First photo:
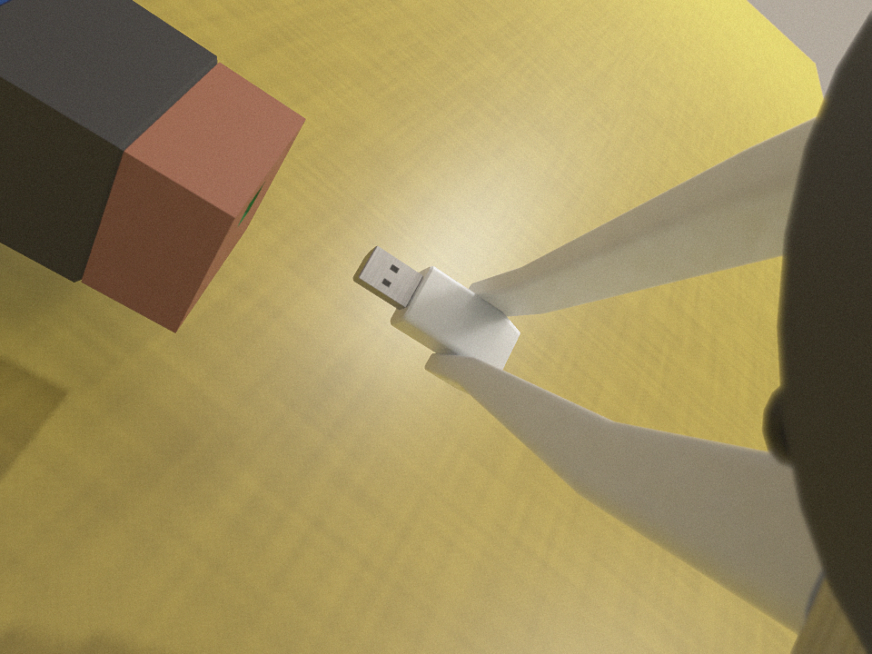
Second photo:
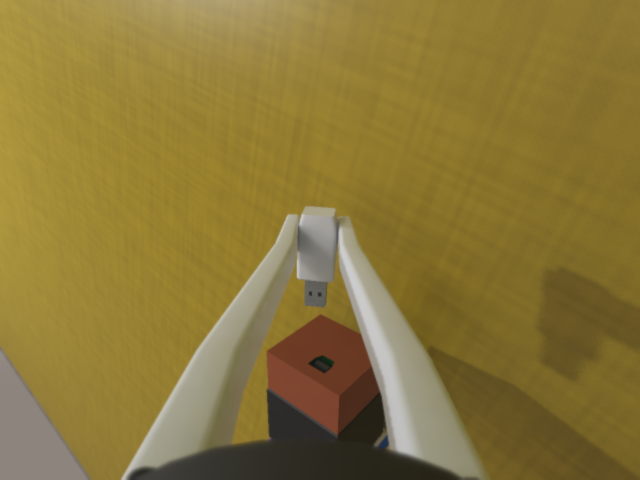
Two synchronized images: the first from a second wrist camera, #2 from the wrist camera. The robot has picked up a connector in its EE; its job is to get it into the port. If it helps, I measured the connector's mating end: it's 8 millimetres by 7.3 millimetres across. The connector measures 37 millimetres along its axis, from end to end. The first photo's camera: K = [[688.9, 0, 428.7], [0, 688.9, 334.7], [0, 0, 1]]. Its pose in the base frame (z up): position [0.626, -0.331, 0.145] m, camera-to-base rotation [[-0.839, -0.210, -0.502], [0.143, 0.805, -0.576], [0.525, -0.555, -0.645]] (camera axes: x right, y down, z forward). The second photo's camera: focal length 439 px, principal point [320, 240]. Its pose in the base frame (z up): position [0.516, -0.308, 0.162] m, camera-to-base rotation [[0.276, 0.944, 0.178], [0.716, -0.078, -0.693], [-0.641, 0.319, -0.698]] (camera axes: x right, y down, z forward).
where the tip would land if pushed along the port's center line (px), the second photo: [315, 353]
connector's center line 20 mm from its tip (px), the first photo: [439, 313]

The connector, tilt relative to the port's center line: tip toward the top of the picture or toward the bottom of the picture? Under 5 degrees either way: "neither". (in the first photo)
neither

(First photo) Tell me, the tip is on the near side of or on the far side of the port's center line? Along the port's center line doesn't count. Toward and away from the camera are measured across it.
far side

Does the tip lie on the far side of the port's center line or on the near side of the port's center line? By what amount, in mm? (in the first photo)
far side, 6 mm
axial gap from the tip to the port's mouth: 25 mm
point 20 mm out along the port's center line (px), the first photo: [339, 260]
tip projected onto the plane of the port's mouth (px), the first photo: [256, 199]

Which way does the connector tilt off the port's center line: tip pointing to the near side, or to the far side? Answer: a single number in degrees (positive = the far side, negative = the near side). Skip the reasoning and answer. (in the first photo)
-0.9

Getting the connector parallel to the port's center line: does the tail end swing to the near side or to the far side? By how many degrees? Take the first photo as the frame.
near side, 0.9 degrees
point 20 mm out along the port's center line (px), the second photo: [323, 322]

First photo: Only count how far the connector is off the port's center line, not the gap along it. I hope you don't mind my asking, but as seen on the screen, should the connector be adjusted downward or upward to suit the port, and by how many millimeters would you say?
Downward, 2 mm

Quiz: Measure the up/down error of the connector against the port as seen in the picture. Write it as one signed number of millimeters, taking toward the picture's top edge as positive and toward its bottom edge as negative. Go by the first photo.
+2 mm
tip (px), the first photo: [362, 264]

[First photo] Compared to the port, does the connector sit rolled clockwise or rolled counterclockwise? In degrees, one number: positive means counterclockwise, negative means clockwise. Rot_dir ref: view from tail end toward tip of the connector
32.8

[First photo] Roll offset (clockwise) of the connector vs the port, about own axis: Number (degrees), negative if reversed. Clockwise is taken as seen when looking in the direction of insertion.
-32.8
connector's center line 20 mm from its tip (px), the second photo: [317, 255]
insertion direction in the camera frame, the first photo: [-0.83, -0.50, -0.25]
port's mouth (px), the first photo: [250, 206]
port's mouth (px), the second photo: [322, 363]
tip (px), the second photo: [315, 301]
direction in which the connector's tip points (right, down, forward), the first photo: [-0.82, -0.51, -0.26]

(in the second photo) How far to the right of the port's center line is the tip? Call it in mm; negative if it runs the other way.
-3

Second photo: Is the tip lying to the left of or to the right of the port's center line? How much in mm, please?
left, 3 mm

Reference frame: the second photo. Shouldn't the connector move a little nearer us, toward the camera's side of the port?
Yes

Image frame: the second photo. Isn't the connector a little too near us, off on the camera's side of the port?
No
